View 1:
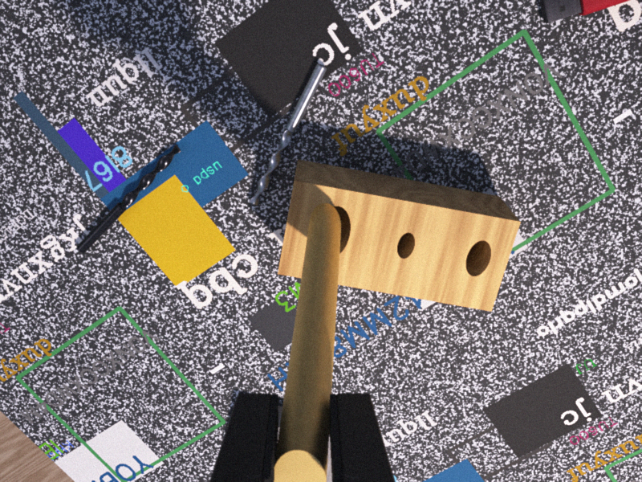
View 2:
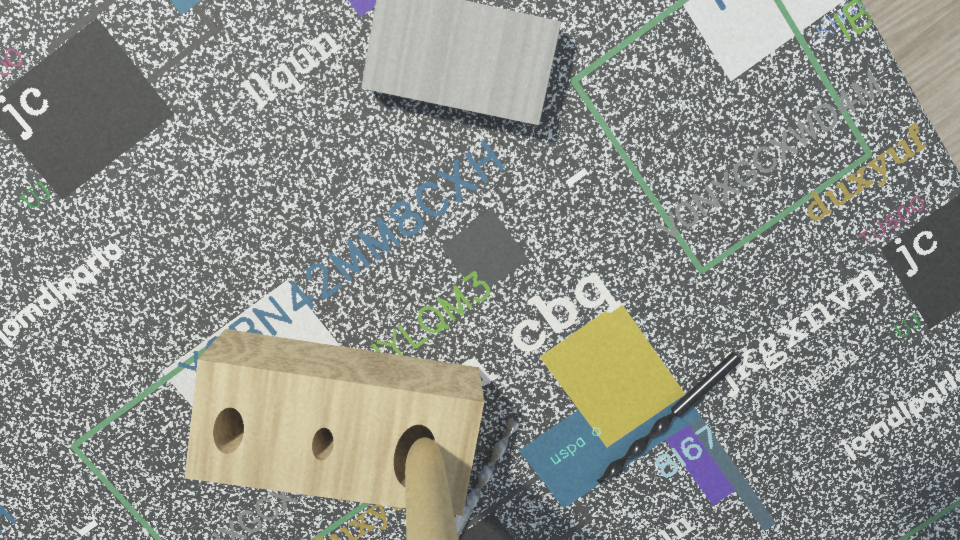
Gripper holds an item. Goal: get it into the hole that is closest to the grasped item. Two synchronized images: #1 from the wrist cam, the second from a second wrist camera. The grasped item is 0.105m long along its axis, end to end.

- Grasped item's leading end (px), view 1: (325, 227)
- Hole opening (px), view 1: (332, 232)
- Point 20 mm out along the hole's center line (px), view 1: (333, 254)
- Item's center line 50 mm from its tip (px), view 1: (316, 316)
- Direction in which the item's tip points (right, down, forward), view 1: [0.07, -0.52, 0.85]
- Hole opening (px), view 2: (415, 457)
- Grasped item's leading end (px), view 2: (424, 470)
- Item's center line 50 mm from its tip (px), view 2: (431, 533)
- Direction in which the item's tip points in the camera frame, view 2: [-0.10, -0.04, 0.99]
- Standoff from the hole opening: 3 mm
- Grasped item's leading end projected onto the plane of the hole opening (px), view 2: (425, 466)
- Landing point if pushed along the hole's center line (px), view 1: (325, 224)
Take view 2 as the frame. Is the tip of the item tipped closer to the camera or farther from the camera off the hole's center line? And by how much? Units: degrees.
Farther, 10°
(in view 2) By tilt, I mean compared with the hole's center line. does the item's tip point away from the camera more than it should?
yes
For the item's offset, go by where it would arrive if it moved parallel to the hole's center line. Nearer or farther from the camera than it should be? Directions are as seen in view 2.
farther
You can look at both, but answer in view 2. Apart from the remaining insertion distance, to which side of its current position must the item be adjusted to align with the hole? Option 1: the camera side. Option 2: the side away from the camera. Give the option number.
1
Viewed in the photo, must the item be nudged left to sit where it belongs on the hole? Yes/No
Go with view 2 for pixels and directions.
Yes
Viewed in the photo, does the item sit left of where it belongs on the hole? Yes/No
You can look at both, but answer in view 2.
No
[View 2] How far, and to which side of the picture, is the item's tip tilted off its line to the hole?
2° to the left
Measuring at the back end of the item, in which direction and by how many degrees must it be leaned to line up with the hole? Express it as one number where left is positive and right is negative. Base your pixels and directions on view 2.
+2°
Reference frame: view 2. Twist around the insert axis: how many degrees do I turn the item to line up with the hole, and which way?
10°, clockwise
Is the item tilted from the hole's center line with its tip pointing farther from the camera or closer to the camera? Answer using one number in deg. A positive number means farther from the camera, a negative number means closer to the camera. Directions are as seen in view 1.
-10
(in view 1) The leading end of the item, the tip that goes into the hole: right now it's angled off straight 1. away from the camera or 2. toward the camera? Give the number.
2
